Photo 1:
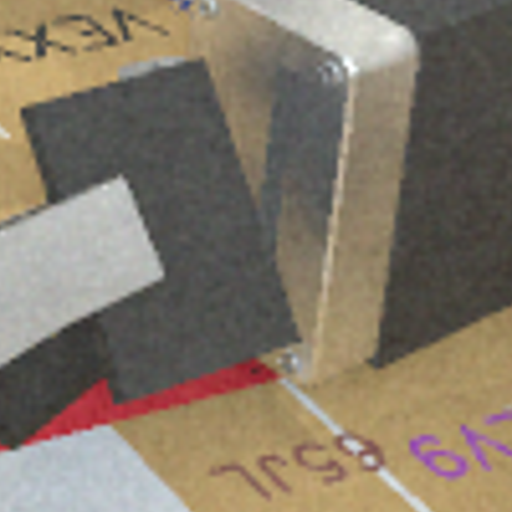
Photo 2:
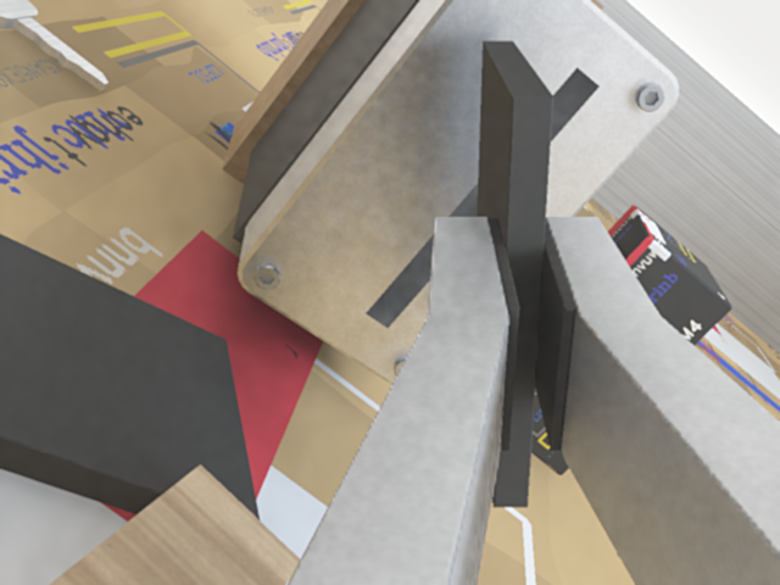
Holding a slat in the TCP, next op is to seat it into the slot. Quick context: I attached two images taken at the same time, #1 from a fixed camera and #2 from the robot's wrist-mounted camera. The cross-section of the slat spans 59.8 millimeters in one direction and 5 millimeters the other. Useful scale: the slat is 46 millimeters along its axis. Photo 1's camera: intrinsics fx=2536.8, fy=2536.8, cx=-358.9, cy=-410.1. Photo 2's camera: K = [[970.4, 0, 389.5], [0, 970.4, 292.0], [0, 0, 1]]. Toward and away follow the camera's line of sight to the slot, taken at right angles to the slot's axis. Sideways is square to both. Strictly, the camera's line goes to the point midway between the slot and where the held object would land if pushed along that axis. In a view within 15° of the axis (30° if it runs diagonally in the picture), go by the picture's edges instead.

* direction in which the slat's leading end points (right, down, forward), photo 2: [0.01, -0.39, 0.92]
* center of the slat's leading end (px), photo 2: [490, 213]
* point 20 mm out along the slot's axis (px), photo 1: [205, 223]
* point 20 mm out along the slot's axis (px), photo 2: [493, 248]

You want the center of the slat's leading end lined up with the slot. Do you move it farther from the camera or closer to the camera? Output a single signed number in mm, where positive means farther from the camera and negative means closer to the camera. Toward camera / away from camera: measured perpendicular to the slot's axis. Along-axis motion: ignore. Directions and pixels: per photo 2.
+1.0

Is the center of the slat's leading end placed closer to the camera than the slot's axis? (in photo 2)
yes
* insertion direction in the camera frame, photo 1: [0.82, -0.15, 0.55]
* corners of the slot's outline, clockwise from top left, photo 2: [577, 67], [600, 86], [387, 328], [365, 313]
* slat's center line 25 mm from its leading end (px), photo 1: [152, 227]
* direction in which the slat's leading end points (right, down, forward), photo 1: [0.87, -0.12, 0.47]
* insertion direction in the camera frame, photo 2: [-0.06, -0.44, 0.90]
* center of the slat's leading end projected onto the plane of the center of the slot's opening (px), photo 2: [484, 197]
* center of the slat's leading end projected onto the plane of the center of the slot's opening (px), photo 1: [272, 187]
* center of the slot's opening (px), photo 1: [271, 196]
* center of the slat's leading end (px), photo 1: [245, 198]

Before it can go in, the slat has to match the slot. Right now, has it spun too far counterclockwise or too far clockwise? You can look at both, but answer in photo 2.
counterclockwise

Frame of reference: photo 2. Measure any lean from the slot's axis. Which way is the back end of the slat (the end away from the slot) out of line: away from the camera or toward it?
Toward it

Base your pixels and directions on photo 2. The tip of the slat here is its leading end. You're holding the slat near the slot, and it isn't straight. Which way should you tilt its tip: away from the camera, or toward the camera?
toward
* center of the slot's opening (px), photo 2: [477, 205]
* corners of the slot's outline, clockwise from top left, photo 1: [277, 62], [298, 74], [266, 325], [246, 312]
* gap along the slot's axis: 8.2 mm
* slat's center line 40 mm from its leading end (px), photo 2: [516, 303]

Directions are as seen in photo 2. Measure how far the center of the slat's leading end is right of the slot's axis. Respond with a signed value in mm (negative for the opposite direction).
+1.8

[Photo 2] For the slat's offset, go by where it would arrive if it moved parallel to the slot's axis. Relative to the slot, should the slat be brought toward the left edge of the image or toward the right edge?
It should be brought toward the left edge.

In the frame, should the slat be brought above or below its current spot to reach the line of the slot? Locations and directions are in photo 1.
Below

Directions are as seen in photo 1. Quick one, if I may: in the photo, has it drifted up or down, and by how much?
Up, 1.5 mm

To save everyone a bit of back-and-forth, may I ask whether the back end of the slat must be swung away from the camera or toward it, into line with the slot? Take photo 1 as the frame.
Toward

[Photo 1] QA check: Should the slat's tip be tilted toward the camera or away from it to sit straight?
The tip should be tilted 4° away from the camera.

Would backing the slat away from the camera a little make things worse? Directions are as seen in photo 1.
No

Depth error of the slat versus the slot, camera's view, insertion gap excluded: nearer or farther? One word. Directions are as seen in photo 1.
nearer
